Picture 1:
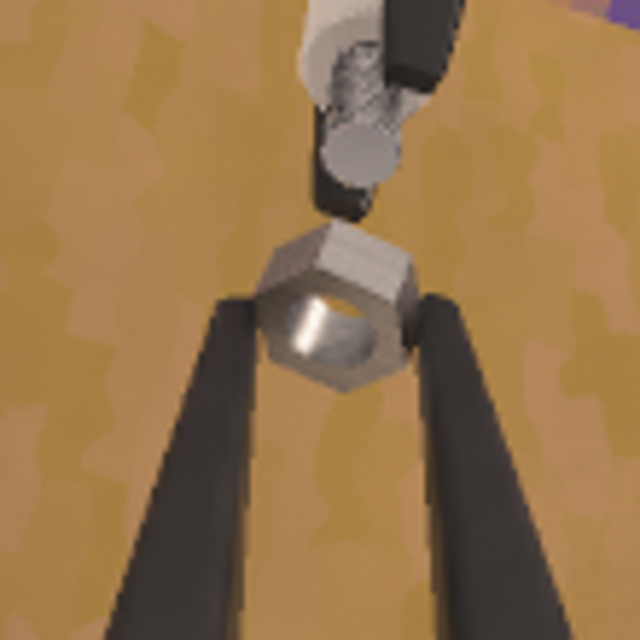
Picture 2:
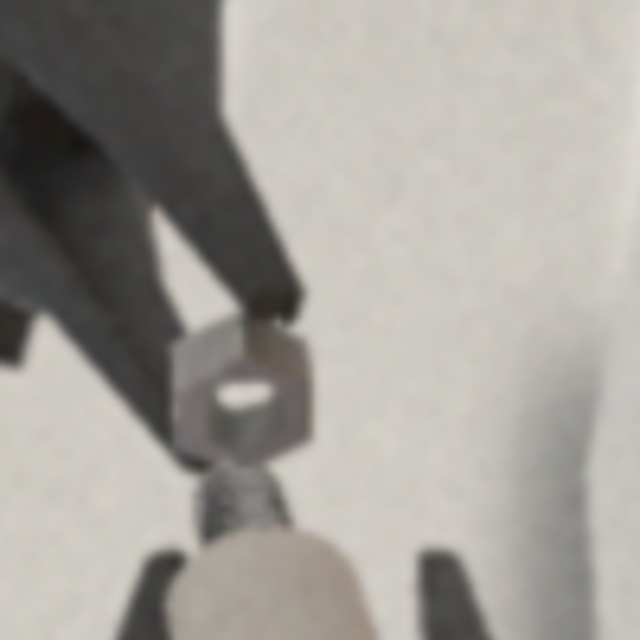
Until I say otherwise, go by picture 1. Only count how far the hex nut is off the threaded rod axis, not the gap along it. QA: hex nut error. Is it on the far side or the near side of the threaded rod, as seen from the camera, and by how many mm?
Far side, 2.9 mm
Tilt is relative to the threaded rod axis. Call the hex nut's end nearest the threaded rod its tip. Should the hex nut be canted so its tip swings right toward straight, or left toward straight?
Left
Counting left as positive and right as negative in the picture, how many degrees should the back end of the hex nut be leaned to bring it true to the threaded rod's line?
-10.9°
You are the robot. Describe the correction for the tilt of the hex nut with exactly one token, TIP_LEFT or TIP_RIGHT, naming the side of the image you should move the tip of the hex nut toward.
TIP_LEFT
